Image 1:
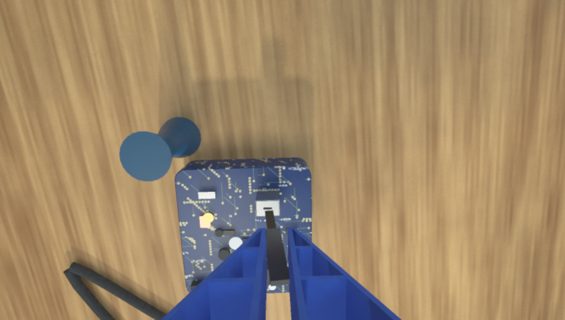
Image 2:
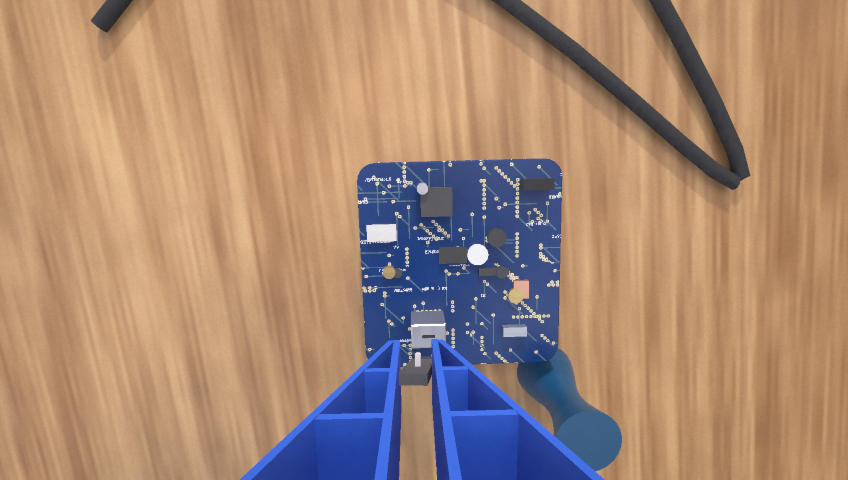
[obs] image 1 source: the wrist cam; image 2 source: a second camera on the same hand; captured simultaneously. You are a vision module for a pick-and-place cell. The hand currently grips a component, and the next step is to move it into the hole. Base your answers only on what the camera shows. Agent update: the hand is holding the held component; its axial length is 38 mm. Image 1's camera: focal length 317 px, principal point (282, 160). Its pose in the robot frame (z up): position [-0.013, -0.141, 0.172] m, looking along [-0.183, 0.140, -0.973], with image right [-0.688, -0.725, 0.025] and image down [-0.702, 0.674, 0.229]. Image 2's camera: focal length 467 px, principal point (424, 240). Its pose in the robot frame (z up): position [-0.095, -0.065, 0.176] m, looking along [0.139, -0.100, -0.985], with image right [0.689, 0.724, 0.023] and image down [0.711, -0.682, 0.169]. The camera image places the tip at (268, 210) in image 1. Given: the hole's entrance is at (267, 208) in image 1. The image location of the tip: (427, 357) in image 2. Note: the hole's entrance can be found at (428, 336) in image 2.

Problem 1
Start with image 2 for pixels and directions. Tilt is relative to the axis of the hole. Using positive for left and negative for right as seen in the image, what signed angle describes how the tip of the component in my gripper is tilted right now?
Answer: -5°
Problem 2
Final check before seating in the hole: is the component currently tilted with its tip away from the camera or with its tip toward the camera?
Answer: It is tilted with its tip 17° away from the camera.
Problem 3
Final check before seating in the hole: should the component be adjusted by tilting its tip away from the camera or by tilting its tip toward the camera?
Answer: It should be adjusted by tilting its tip 17° toward the camera.
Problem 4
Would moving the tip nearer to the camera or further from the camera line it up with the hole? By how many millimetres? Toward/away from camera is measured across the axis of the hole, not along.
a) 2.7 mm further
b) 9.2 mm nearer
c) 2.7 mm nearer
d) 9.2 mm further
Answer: c
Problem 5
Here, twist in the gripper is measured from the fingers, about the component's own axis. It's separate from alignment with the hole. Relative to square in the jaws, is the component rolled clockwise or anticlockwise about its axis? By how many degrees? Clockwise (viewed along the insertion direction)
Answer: 1° clockwise
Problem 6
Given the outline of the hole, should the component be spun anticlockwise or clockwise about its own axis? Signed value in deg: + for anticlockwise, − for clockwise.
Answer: 1
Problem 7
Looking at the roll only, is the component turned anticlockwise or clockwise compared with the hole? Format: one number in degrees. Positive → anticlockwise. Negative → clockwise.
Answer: -1
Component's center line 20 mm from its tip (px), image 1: (274, 244)
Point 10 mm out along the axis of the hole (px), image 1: (267, 217)
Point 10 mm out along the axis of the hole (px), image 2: (429, 349)
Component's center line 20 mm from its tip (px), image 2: (420, 367)
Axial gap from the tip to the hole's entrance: 9.7 mm
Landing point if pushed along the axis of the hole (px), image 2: (426, 344)
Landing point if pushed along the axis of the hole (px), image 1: (269, 202)
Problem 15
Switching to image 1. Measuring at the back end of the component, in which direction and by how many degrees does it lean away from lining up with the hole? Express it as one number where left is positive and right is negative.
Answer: -7°
